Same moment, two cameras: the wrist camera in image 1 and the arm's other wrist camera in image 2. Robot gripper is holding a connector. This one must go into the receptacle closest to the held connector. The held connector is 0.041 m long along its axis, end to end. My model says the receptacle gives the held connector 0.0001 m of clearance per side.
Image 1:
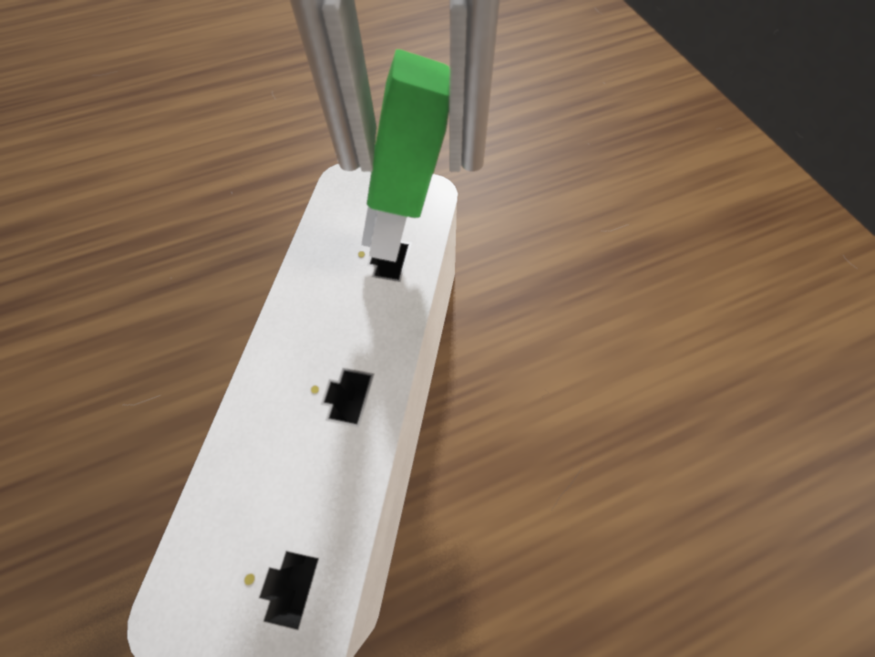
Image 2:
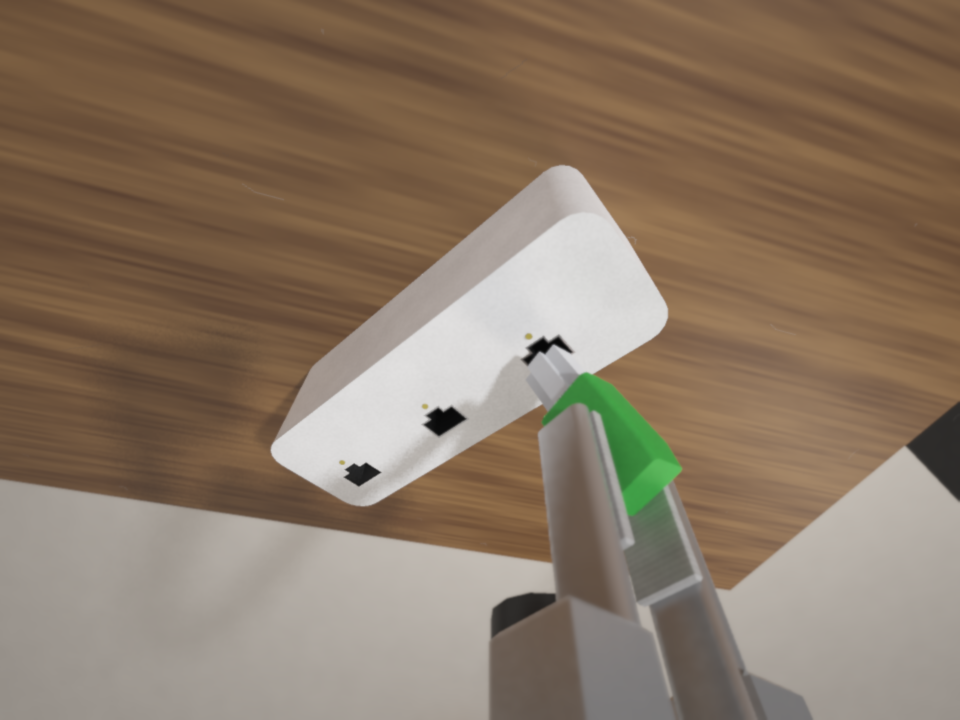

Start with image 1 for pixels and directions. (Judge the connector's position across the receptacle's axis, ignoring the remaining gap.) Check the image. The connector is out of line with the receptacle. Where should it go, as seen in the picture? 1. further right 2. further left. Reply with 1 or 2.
1

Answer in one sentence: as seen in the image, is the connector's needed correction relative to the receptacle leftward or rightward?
Its needed correction is rightward.

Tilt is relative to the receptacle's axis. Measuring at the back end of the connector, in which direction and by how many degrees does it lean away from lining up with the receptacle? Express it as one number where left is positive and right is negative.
-19°

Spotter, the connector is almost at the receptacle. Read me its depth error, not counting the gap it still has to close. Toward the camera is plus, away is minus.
-0.7 mm

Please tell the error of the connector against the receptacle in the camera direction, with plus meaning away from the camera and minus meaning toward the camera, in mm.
+0.7 mm

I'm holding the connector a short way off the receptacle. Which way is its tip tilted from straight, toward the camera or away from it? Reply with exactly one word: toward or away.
toward

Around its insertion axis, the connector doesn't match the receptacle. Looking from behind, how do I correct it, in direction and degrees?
Clockwise by 11°
